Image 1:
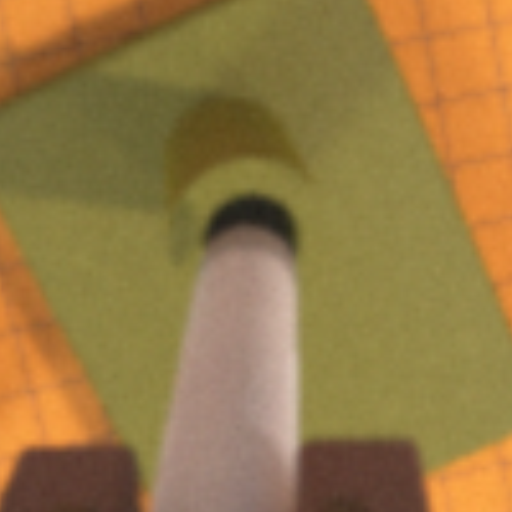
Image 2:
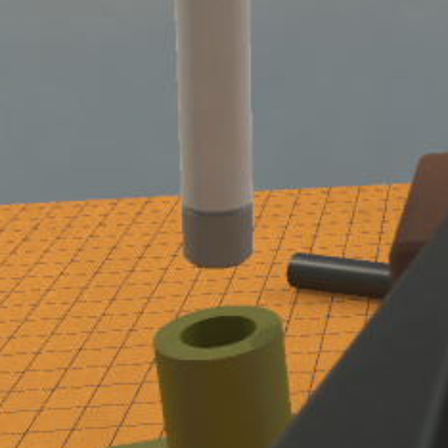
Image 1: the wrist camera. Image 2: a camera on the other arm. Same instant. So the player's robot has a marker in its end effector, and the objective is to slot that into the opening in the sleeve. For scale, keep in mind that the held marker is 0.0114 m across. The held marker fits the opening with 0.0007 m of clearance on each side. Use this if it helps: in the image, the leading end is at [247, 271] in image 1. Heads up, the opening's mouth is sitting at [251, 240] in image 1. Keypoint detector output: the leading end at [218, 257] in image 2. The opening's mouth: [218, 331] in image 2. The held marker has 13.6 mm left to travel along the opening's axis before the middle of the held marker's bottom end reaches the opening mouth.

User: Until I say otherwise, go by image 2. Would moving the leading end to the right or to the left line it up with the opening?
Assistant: left
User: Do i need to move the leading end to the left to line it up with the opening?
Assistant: yes
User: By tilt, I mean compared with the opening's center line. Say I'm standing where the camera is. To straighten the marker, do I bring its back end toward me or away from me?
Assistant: Away
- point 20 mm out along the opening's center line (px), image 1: [262, 281]
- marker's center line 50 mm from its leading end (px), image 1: [233, 416]
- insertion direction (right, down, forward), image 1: [-0.10, -0.35, 0.93]
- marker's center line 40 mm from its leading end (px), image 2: [213, 29]
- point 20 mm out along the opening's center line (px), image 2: [205, 223]
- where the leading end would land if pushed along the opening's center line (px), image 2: [227, 330]
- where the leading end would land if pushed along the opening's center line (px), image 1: [240, 244]
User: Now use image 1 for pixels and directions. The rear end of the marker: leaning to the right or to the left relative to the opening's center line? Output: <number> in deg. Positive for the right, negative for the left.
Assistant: -5
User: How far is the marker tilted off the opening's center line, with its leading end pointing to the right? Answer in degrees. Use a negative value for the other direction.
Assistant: +5
